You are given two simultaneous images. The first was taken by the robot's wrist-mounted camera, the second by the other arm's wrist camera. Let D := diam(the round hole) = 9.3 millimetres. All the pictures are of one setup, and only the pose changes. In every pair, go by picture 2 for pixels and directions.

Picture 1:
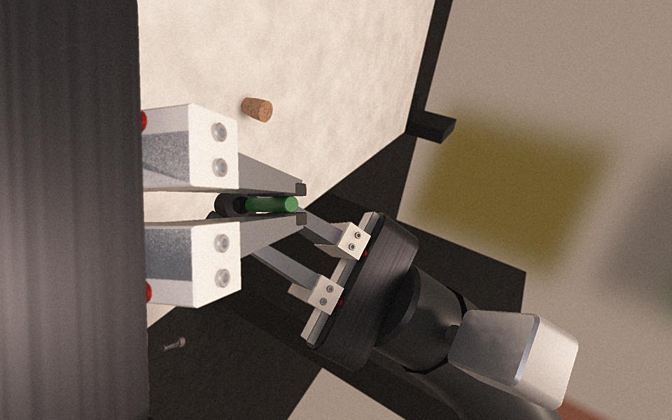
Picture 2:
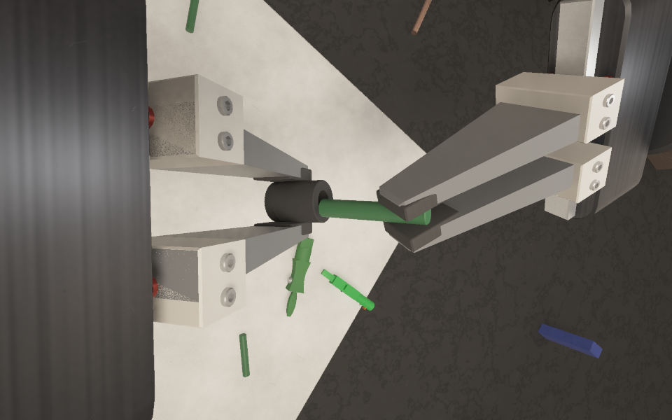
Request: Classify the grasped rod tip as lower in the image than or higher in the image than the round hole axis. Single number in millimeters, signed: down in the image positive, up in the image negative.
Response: 2.7

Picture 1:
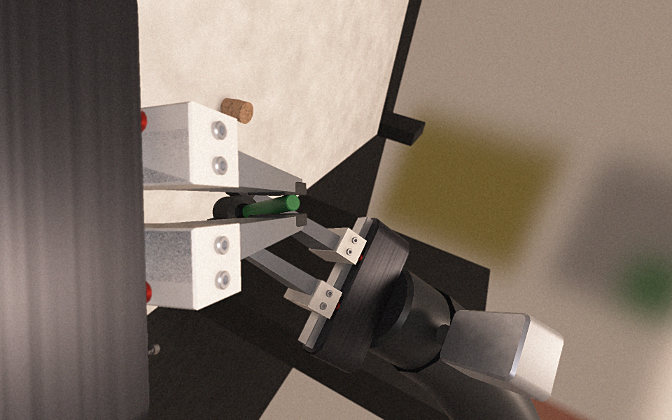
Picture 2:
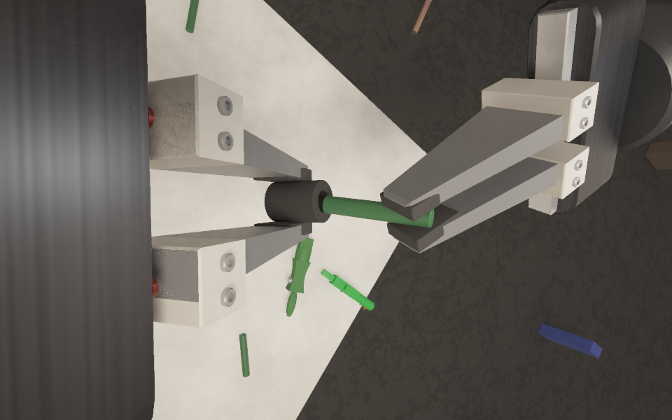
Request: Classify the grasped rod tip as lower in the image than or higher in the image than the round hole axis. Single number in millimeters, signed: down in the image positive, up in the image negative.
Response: 1.2

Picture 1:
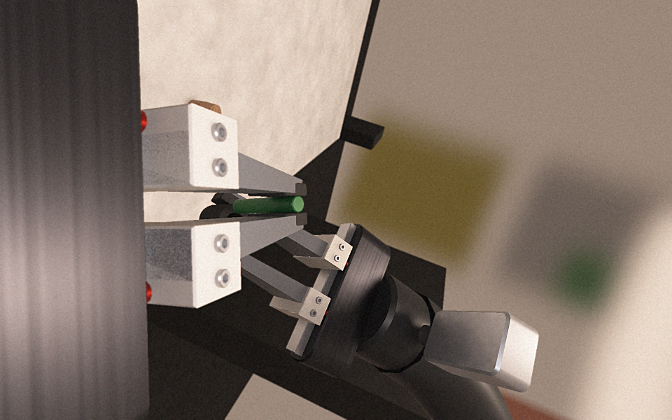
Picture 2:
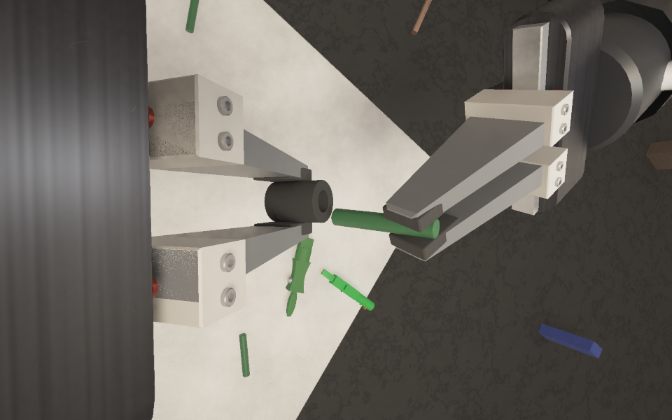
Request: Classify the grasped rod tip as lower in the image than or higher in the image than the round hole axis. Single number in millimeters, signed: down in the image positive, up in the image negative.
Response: 6.5
